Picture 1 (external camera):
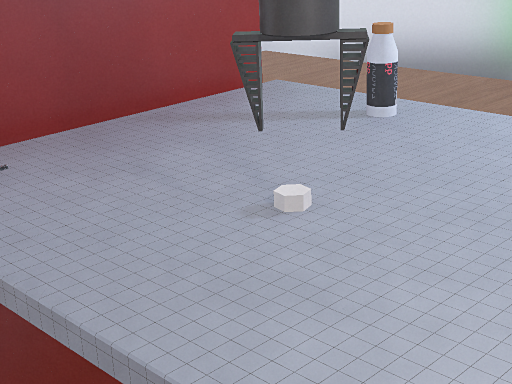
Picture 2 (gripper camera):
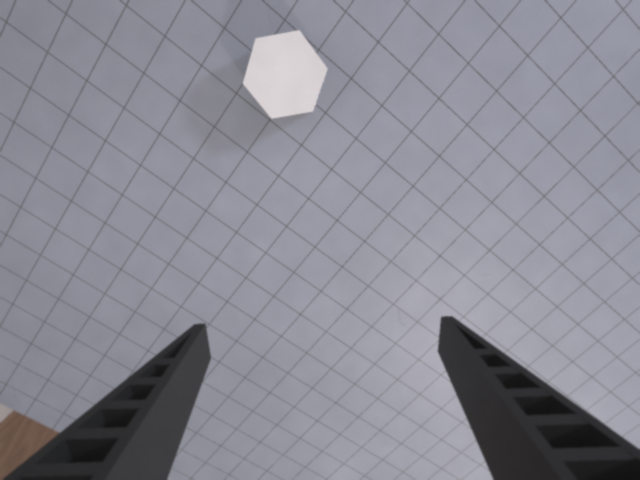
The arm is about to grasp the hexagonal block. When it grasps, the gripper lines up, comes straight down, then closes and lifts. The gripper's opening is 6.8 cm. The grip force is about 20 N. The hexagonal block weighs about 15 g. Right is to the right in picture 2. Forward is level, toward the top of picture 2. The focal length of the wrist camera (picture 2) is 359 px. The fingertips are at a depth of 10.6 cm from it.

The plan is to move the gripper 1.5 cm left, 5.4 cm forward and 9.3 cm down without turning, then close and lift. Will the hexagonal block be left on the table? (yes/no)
yes
